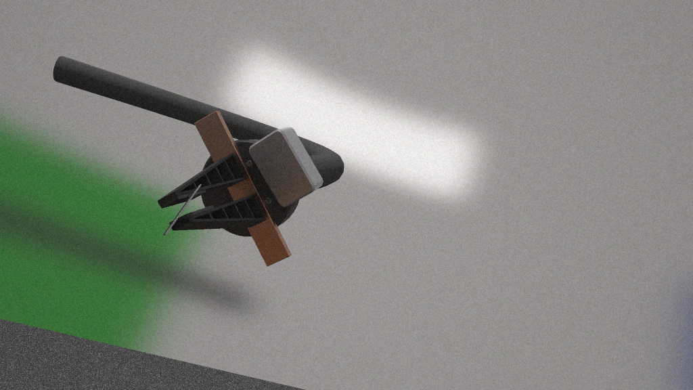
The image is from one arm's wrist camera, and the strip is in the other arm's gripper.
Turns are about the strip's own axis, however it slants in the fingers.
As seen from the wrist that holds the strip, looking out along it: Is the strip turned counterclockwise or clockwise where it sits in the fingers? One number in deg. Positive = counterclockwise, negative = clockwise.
-31.5
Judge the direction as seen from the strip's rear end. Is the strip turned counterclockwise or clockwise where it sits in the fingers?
clockwise
